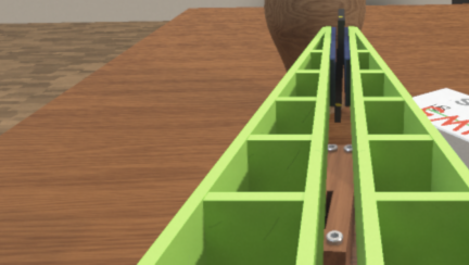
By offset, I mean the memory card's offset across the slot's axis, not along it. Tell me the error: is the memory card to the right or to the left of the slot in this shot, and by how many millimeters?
To the right, 4 millimeters

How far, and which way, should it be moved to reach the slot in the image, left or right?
4 mm left

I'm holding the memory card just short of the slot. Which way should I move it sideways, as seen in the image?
Left.

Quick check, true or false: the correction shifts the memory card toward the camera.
False

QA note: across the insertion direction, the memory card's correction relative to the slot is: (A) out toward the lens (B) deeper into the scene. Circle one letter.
B

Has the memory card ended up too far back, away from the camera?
No

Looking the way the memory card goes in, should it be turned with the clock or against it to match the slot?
With it

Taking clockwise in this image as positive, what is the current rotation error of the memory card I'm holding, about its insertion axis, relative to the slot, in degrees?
-5.4°

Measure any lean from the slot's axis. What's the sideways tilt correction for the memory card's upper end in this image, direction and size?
Left, 2.5°

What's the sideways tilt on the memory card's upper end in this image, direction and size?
Right, 2.5°
